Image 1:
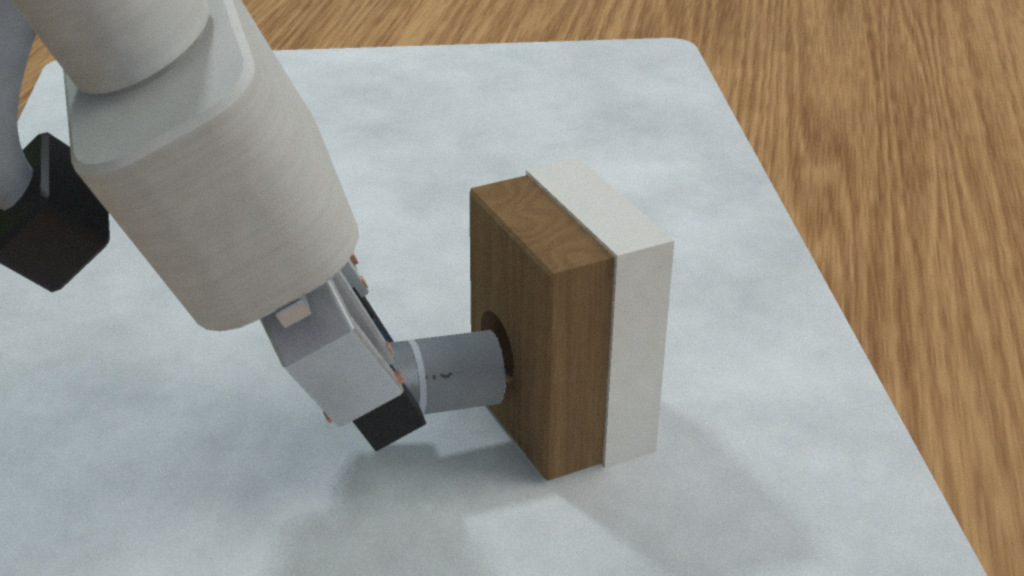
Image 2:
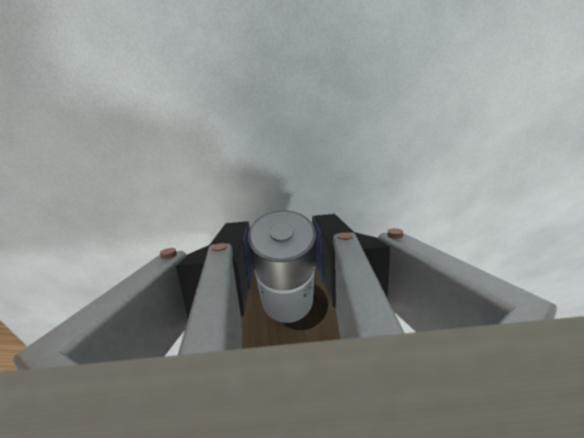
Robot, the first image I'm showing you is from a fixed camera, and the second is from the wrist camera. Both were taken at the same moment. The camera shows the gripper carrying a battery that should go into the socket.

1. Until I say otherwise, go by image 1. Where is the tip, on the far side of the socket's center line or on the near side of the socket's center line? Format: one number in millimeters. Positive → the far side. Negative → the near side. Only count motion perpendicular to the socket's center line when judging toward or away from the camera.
-3.1
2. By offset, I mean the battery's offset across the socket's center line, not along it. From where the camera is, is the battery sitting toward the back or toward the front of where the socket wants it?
front
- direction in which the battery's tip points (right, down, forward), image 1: [0.95, -0.11, 0.29]
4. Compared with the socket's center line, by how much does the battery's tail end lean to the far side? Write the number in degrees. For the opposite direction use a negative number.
4.6
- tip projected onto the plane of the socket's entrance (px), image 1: (504, 363)
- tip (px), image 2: (287, 298)
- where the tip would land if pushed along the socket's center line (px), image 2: (288, 302)
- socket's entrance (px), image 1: (496, 347)
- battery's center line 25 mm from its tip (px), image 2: (284, 270)
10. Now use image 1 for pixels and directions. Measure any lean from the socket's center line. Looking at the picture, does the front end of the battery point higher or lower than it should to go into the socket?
lower
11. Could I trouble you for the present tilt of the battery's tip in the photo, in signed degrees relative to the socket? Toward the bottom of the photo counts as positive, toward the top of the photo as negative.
+8.1°
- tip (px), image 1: (494, 366)
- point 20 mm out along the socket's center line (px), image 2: (294, 282)
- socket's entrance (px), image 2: (301, 304)
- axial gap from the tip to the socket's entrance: 4.0 mm
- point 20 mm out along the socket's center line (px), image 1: (445, 361)
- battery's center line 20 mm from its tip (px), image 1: (439, 374)
